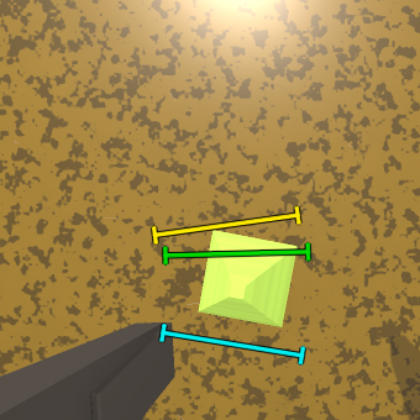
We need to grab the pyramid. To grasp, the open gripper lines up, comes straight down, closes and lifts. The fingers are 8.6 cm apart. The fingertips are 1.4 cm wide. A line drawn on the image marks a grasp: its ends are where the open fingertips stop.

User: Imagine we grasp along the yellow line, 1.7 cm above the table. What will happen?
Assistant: The fingers miss it, and close on air.
